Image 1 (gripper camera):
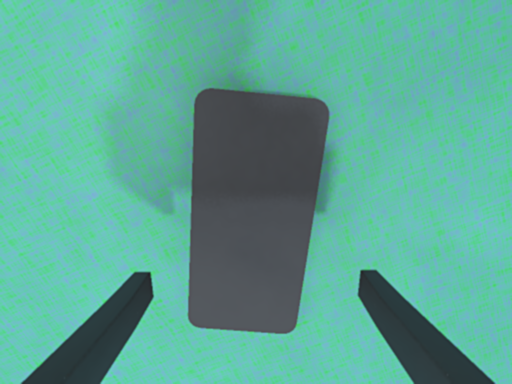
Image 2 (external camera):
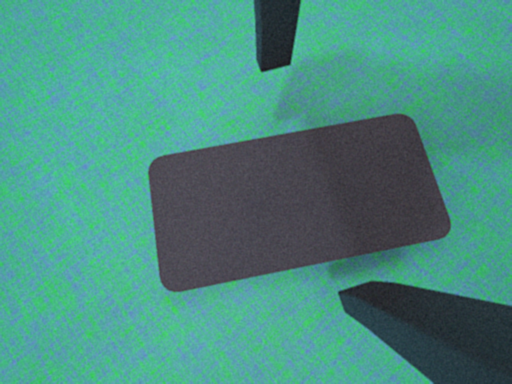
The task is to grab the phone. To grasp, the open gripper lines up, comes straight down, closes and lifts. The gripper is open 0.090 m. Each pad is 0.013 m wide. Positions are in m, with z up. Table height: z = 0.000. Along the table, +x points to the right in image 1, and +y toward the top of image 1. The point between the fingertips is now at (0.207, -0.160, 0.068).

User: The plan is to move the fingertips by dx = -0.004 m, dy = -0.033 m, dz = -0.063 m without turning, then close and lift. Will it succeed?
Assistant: Yes

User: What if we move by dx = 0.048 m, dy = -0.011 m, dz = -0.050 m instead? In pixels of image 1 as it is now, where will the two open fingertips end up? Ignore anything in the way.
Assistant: (259, 252) and (402, 251)

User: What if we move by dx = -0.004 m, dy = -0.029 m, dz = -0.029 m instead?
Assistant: (169, 299) and (326, 297)

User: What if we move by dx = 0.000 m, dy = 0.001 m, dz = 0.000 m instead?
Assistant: (152, 282) and (359, 281)

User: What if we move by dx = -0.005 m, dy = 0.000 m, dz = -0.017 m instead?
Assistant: (155, 264) and (335, 263)

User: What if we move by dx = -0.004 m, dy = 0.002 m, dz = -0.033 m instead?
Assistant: (166, 246) and (329, 245)

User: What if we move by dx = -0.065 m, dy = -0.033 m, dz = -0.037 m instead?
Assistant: (73, 296) and (222, 295)
